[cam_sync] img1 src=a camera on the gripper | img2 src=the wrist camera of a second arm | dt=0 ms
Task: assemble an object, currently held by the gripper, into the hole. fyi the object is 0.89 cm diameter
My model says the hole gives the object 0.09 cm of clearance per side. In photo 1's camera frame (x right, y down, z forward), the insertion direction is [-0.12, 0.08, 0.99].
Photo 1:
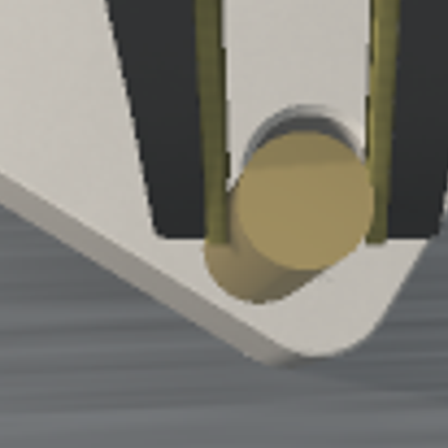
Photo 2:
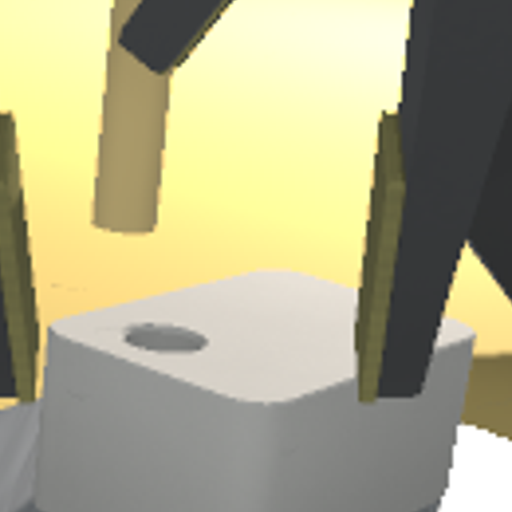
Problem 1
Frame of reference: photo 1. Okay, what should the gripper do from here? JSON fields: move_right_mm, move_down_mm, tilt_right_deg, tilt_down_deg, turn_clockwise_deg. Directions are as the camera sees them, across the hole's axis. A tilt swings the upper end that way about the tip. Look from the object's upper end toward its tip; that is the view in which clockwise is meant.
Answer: {"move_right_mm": 5.9, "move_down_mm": -7.8, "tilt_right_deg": 0, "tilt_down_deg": 0, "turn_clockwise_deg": 0}
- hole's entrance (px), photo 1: (312, 174)
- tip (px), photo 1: (259, 247)
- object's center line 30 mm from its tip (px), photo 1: (303, 203)
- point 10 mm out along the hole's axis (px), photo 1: (327, 158)
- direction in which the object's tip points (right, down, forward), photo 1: [-0.11, 0.08, 0.99]
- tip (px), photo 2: (123, 225)
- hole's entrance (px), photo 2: (163, 338)
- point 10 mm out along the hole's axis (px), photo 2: (171, 267)
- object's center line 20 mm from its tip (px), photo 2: (138, 79)
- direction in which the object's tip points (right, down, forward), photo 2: [-0.11, 0.93, 0.35]
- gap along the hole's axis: 13 mm
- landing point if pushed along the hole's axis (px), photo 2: (114, 318)
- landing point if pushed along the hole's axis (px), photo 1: (244, 263)
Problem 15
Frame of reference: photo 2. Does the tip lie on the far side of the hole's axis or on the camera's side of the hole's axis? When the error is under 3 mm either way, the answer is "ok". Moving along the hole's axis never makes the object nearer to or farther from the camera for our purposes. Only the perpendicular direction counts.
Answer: far side
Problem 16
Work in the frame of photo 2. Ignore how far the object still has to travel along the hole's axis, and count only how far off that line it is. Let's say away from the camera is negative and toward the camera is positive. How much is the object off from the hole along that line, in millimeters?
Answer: -7 mm
